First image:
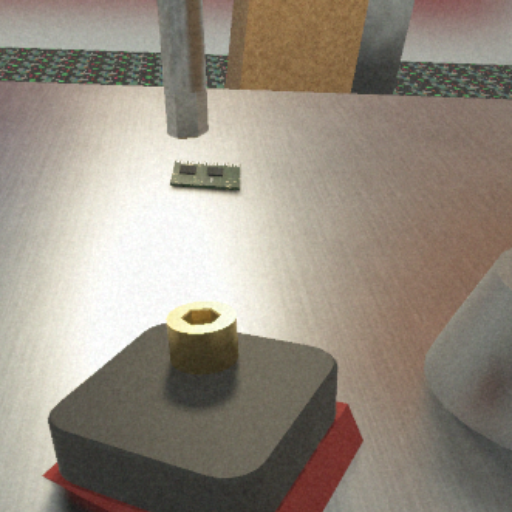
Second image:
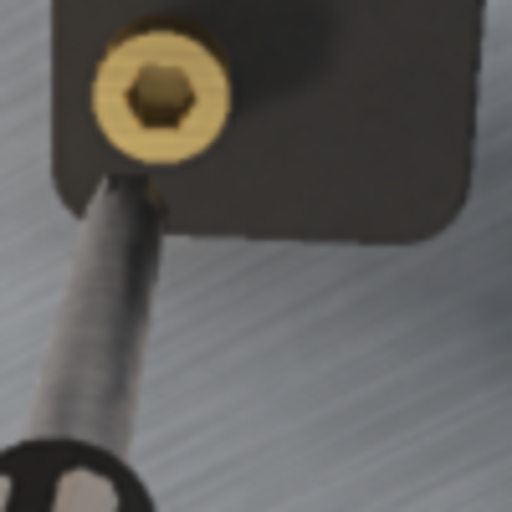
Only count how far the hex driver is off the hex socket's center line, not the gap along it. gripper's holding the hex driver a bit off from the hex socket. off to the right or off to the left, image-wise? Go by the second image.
to the left
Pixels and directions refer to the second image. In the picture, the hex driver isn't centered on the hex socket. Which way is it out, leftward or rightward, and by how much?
Leftward, 1.3 mm
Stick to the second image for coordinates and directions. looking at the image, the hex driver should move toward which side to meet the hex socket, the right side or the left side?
the right side
